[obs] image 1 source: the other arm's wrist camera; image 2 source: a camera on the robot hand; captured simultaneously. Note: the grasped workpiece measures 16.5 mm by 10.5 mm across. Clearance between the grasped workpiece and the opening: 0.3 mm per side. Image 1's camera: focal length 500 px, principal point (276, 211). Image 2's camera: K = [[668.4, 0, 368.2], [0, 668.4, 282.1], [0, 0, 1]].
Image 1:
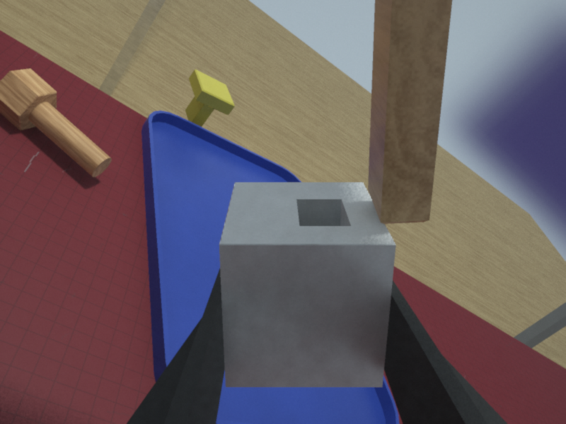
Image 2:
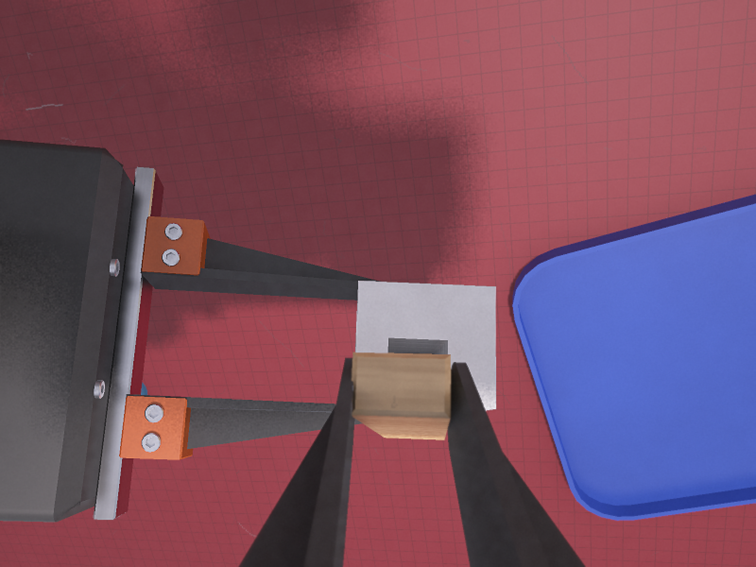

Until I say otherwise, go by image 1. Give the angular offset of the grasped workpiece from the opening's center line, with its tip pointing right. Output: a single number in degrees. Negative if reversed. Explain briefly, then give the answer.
Tip at (396, 207)
30 mm back along its center line: (405, 77)
If it were straight, that would be at (408, 74)
The difference has a component of 4.7 px left
At about 4.97 px/mm, that's 4.7 / 4.97 = 0.9 mm
Its rear end leans asin(0.9 / 30) = 2° that way, so its tip points right
=> 2

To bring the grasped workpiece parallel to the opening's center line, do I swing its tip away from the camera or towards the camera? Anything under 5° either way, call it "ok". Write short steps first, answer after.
Tip at (396, 207)
30 mm back along its center line: (405, 77)
If it were straight, that would be at (408, 74)
The difference has a component of 2.3 px towards the camera
At about 0.61 px/mm, that's 2.3 / 0.61 = 3.8 mm
Its rear end leans asin(3.8 / 30) = 7° that way, so its tip points away from the camera
=> towards
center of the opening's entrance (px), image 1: (321, 211)
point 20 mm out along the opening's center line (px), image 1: (324, 126)
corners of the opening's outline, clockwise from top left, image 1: (296, 199), (341, 199), (351, 226), (299, 226)
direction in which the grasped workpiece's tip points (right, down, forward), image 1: [0.05, 0.88, 0.47]
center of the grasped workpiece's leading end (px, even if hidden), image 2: (414, 419)
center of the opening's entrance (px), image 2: (417, 358)
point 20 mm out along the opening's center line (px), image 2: (424, 350)
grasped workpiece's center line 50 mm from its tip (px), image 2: (407, 401)
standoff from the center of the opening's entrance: 1.2 mm
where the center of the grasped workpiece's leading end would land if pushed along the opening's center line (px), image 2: (414, 419)
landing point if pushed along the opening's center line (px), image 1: (396, 212)
